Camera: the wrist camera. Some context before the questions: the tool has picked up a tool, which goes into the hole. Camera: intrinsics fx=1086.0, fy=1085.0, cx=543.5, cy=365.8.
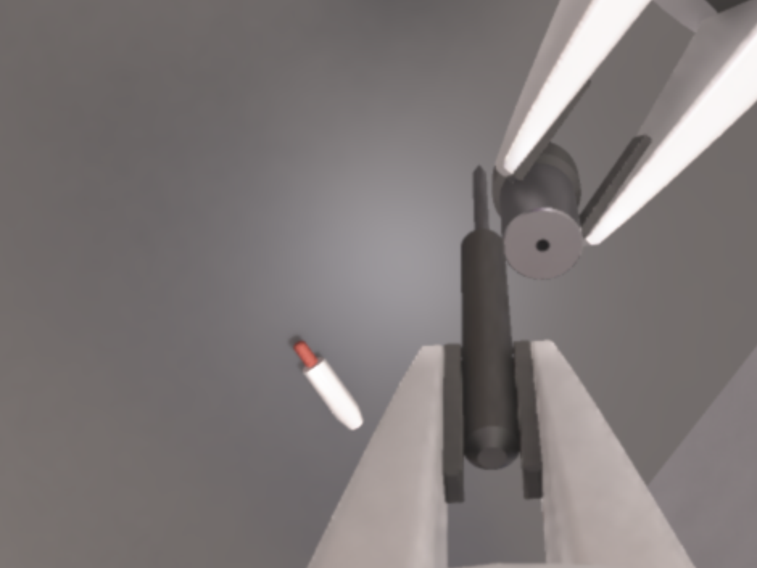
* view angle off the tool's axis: 26 degrees
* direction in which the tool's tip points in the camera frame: [-0.07, -0.59, 0.81]
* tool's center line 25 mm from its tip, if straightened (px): (480, 229)

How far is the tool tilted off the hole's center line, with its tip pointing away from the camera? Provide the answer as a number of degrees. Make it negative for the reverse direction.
-1
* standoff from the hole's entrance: 3.5 mm
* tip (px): (478, 165)
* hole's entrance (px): (542, 245)
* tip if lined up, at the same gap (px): (543, 254)

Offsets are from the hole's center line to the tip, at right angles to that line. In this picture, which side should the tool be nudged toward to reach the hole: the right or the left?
It should be nudged toward the right.

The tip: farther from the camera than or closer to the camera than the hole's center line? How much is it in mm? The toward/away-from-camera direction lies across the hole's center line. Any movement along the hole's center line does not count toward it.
19.6 mm closer
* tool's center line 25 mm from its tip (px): (481, 231)

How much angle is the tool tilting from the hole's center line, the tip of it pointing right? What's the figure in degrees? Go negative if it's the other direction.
-1

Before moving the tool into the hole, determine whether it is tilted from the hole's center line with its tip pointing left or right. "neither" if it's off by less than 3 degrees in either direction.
neither
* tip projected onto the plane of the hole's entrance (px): (478, 157)
